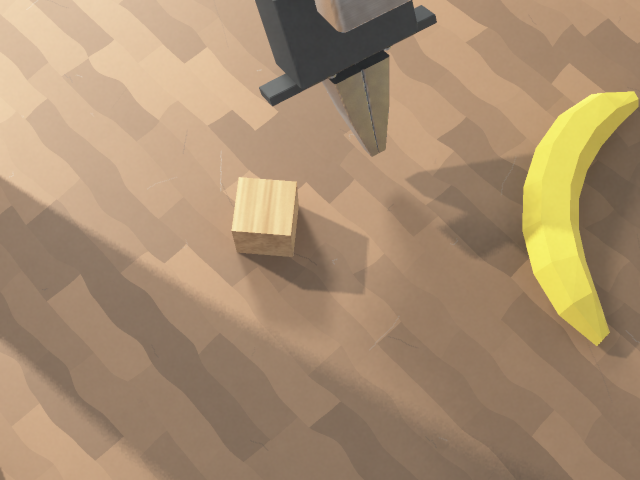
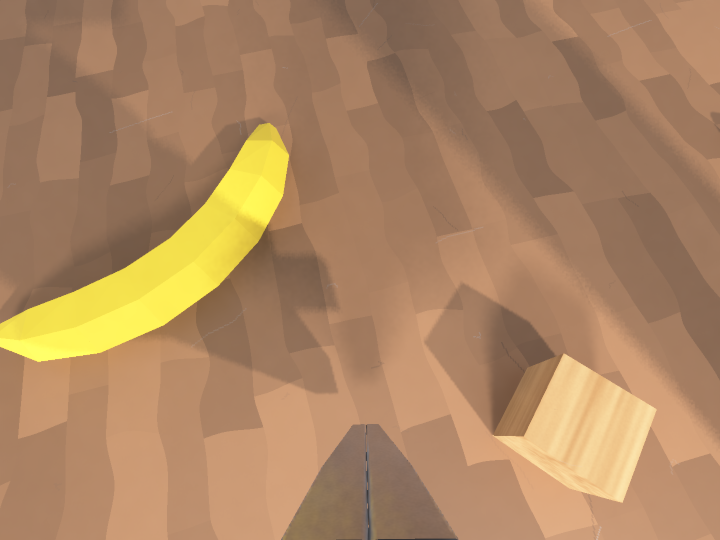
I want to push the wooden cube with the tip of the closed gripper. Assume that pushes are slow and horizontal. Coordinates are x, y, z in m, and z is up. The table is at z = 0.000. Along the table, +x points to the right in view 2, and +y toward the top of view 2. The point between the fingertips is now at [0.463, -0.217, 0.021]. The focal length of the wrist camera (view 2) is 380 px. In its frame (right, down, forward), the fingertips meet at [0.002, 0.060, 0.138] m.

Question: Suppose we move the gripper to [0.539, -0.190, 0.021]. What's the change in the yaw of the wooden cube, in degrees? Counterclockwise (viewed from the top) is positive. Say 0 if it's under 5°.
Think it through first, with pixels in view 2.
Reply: The push goes from [366, 436] to [563, 361].
In view 2, it goes mostly right.
The center of mass is at [566, 423]. Projected to the push's height, it's at [572, 423].
The push's line passes above the center of mass.
Pushing right, above the center of mass, turns it clockwise.
Answer: -16

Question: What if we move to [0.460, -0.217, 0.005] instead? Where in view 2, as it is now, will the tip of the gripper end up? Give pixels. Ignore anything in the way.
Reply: [360, 436]

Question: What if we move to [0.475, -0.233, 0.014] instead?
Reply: [401, 484]
